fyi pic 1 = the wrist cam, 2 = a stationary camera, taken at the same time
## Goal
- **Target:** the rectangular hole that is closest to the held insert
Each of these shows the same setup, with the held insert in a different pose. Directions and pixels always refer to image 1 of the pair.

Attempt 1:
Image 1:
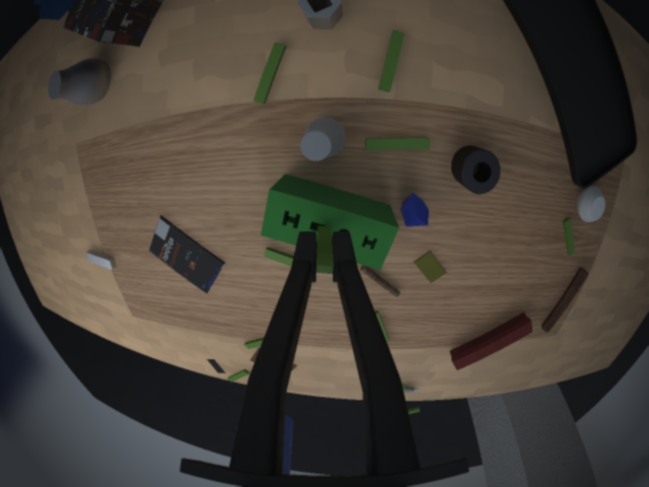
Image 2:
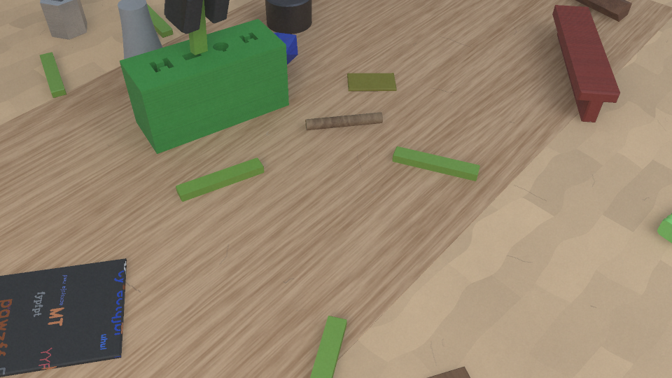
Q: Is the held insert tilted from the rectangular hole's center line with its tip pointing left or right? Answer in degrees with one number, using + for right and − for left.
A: -5
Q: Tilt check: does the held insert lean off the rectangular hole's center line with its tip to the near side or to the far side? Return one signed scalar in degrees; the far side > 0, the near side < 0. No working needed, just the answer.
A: 2
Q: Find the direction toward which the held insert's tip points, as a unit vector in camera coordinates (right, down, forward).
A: [0.00, -0.46, 0.89]

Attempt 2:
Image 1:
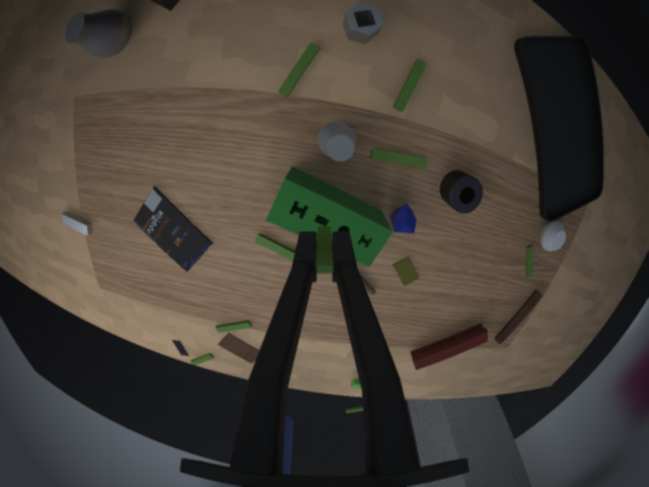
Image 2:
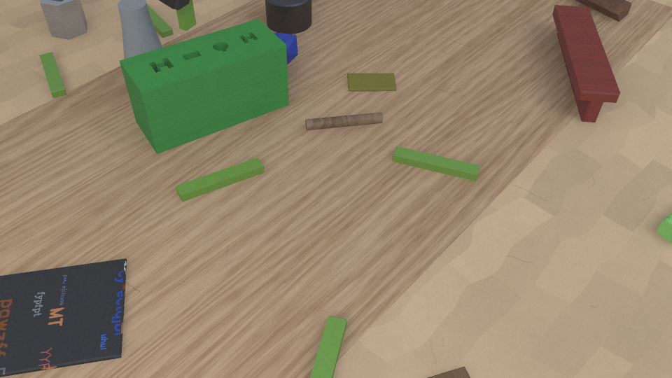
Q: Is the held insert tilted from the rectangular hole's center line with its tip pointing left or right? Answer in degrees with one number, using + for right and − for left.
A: 0
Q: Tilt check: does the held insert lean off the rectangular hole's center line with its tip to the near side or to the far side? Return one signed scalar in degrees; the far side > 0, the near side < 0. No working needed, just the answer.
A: 0
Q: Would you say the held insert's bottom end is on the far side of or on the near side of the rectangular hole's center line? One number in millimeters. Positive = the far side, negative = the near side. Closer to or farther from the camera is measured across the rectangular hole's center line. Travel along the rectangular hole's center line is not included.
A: -0.9
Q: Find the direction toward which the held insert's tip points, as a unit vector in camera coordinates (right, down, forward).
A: [0.00, -0.46, 0.89]

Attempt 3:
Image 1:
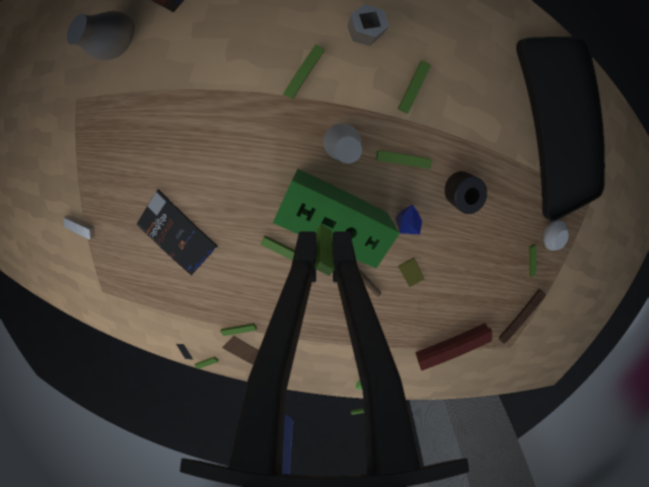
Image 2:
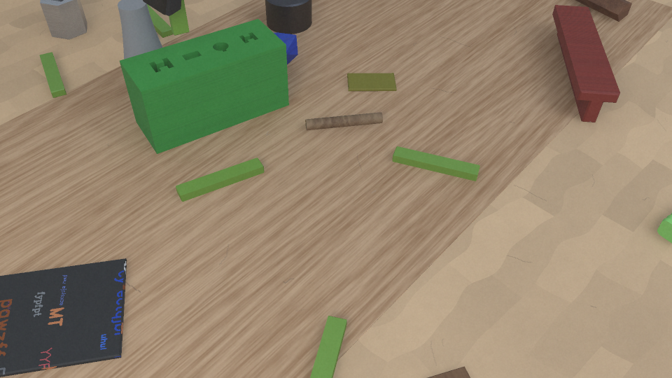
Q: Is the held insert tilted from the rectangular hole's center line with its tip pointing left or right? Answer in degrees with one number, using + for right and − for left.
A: 0
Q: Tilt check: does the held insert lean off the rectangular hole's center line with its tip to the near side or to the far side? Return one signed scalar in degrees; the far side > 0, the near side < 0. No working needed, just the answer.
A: 0
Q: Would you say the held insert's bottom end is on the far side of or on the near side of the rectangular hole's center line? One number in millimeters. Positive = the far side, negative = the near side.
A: -1.9
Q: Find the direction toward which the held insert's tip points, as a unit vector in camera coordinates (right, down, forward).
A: [0.00, -0.45, 0.89]

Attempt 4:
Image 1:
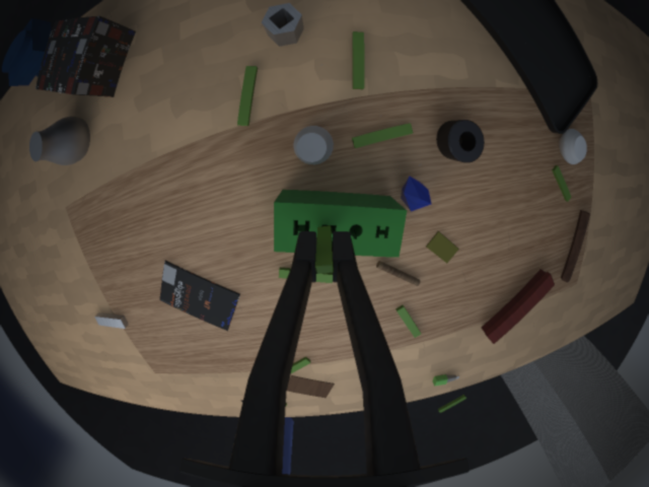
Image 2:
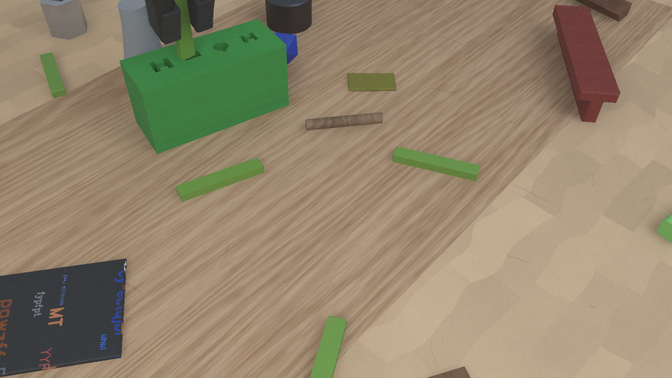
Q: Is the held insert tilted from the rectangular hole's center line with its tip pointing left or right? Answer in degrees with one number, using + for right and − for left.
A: 2
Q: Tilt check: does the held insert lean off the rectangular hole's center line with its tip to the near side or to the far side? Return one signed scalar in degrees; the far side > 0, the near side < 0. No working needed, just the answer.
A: -5
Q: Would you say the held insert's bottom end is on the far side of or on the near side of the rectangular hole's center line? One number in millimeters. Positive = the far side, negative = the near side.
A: -0.4
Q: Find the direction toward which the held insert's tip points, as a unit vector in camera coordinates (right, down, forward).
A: [0.00, -0.46, 0.89]
